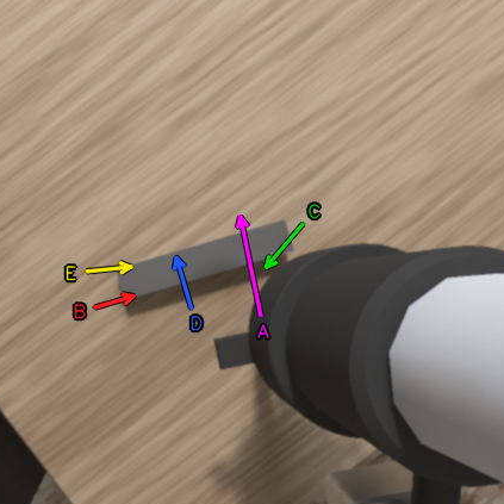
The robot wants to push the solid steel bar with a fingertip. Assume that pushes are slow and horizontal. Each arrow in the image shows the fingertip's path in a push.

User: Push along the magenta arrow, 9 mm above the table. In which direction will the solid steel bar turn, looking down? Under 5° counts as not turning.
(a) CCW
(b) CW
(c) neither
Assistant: a
